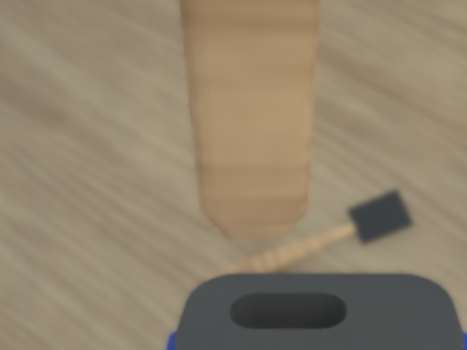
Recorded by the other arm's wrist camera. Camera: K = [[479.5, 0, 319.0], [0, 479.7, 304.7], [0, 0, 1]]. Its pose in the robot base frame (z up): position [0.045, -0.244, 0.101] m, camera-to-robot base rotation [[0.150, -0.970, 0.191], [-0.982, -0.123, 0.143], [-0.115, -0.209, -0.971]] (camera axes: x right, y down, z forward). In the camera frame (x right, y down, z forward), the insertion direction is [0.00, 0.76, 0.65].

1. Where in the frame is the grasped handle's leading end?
(255, 233)
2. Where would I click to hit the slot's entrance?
(288, 310)
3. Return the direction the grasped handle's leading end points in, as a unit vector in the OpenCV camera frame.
[-0.06, 0.79, 0.60]
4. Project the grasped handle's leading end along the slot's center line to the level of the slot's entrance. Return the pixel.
(260, 278)
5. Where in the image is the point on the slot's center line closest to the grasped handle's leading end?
(285, 263)
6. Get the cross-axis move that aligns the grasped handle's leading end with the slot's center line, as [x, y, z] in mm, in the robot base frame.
[-5.0, -5.9, 3.8]
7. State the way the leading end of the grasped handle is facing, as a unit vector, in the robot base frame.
[-0.66, 0.05, -0.75]
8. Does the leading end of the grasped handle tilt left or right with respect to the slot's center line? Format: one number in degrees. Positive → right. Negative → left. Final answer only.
-4
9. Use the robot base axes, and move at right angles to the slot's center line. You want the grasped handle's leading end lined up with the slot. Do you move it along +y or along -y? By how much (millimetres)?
-y, 5.9 mm
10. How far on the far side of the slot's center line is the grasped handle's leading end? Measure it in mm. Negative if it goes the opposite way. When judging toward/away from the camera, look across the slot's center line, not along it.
7.8
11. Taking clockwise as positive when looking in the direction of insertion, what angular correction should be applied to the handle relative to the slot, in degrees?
10°
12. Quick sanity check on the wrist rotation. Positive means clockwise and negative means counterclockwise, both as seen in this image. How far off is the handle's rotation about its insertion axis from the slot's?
-10°
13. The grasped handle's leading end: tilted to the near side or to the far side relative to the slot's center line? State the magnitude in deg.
near side, 3 degrees
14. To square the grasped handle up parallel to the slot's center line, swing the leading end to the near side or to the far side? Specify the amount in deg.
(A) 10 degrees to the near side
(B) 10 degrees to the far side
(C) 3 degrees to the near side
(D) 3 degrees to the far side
D
